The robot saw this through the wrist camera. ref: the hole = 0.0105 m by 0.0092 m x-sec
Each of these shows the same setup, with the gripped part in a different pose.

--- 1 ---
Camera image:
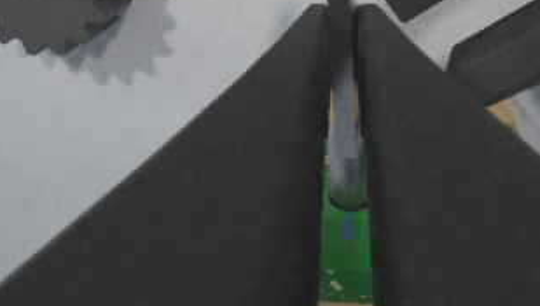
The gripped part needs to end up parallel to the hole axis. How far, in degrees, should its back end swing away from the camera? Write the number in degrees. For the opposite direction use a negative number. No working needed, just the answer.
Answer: 0
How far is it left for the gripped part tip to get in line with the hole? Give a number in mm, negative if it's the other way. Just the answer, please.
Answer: 0
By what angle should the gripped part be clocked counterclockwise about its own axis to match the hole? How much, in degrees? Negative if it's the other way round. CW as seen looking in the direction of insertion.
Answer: 0
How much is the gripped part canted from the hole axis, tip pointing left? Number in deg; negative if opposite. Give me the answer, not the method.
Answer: 0
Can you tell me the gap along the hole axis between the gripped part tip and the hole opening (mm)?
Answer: 0 mm

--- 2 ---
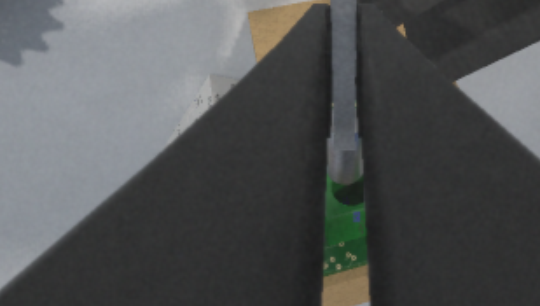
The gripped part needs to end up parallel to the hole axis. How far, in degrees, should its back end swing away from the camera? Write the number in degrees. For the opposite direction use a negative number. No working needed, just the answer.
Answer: -7
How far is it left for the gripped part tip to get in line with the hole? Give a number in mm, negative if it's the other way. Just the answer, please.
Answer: -1
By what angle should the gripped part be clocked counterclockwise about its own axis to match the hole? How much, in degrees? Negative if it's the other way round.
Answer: 15
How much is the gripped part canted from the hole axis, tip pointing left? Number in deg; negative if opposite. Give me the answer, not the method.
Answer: 0
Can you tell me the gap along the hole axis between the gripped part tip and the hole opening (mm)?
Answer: 10 mm

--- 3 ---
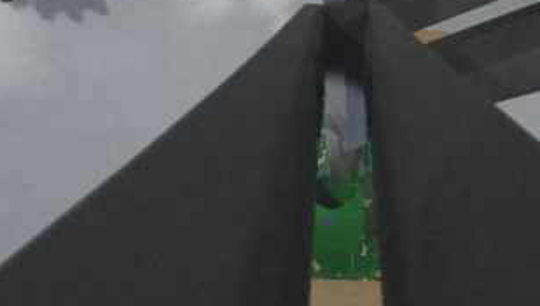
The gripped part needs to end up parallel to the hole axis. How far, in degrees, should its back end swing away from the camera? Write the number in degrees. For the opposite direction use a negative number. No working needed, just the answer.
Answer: 1
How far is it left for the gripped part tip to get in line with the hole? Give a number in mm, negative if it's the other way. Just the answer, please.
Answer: 3
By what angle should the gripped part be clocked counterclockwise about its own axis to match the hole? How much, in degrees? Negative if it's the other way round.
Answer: -25
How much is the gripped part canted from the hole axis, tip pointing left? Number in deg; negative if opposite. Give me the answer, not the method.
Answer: -5
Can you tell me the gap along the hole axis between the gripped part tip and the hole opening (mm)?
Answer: 7 mm

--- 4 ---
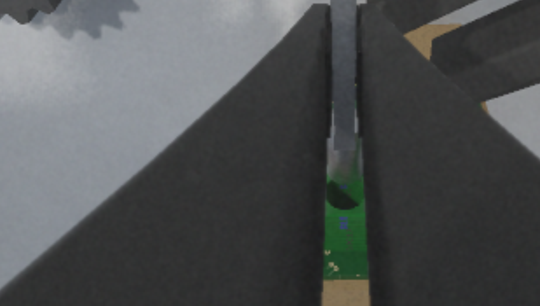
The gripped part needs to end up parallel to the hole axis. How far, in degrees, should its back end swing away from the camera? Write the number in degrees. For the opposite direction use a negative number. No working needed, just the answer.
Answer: 0
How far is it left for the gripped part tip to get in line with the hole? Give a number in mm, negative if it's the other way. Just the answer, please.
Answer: 0
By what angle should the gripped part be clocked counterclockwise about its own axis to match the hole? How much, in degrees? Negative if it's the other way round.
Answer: 0
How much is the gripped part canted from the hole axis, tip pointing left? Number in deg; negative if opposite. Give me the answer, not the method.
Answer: 0
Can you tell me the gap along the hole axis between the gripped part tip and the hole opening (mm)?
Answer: 8 mm

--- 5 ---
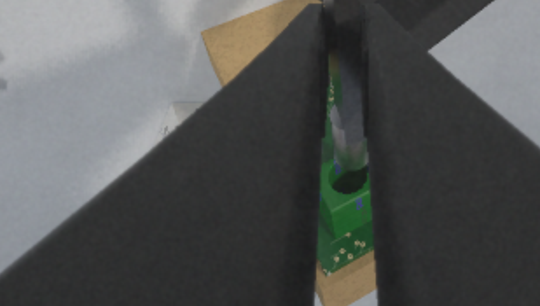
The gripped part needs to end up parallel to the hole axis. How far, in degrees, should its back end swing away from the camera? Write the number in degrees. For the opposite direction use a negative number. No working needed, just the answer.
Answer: 1
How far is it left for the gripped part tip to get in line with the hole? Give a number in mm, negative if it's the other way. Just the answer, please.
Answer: 2
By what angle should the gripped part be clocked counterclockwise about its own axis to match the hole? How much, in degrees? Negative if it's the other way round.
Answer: 12
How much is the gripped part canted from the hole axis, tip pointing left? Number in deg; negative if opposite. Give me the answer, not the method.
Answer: 0
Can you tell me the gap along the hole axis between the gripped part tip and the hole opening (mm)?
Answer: 8 mm

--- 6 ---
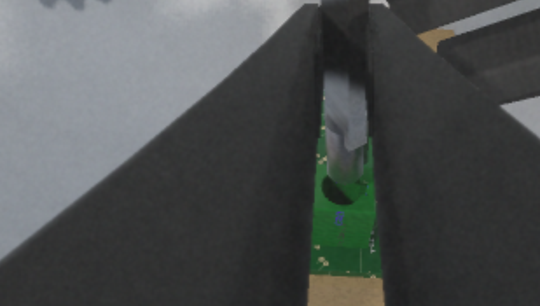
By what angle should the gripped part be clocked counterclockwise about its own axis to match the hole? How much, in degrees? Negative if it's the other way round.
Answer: -30
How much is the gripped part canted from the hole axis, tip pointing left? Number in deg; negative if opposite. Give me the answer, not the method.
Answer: -7
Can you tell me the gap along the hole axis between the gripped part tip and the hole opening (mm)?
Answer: 6 mm

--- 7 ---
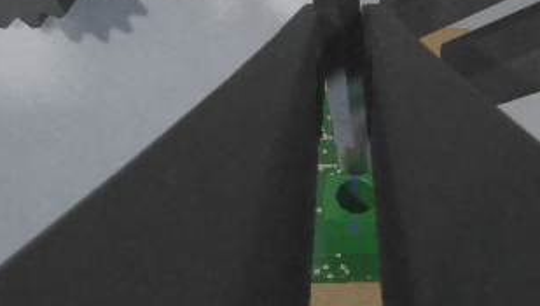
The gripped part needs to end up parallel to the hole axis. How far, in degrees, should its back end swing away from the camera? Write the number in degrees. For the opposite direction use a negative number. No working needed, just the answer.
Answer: 5
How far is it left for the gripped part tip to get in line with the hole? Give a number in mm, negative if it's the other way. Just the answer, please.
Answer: 0
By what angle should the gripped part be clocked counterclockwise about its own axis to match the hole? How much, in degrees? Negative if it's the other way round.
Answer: 21
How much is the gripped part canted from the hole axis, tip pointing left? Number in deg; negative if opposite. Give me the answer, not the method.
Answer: -4
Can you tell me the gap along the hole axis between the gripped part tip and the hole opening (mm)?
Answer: 10 mm

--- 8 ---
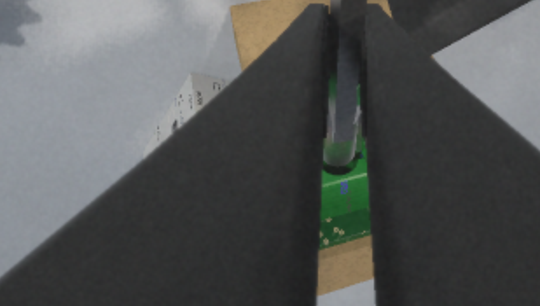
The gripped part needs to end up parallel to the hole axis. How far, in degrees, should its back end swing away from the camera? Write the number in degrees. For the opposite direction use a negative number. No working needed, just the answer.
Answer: 6
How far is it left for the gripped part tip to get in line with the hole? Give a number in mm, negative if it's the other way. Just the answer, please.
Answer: 0
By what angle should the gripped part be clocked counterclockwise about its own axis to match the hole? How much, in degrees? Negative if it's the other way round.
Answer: 7
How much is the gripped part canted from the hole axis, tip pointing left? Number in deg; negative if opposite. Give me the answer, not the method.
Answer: 2
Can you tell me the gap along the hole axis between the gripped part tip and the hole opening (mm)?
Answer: 2 mm
